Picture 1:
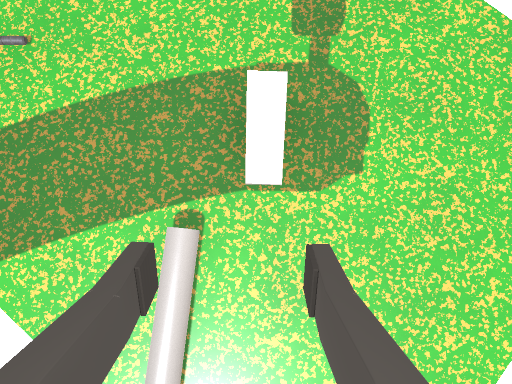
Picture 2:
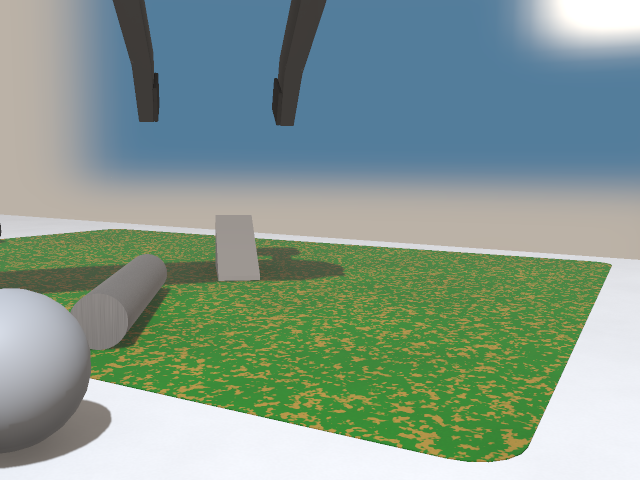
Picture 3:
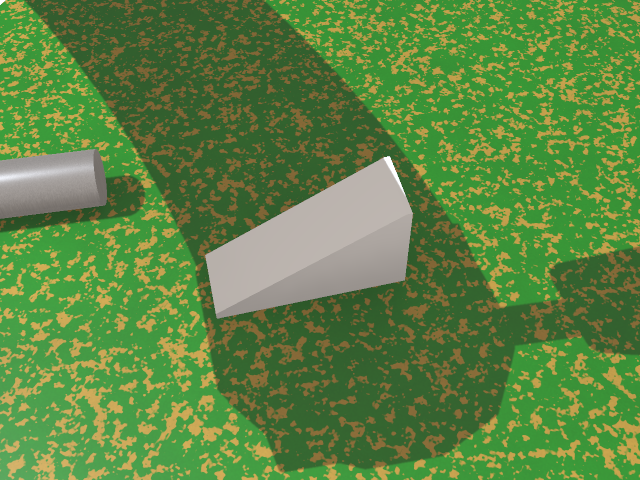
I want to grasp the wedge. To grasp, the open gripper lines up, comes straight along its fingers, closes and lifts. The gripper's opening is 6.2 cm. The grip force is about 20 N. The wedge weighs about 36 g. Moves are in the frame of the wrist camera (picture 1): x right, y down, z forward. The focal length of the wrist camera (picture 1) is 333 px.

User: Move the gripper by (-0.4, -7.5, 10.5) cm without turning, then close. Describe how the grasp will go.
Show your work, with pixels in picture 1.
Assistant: Open fingertips: (193, 130) and (278, 131)
Their height above the table: 0.9 cm
Way in: a finger hits the wedge at (283, 150).
Answer: A finger hits the wedge on the way in.

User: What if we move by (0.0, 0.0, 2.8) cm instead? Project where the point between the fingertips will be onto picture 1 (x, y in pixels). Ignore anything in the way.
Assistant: (234, 253)

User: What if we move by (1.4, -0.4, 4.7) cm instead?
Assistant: (261, 240)
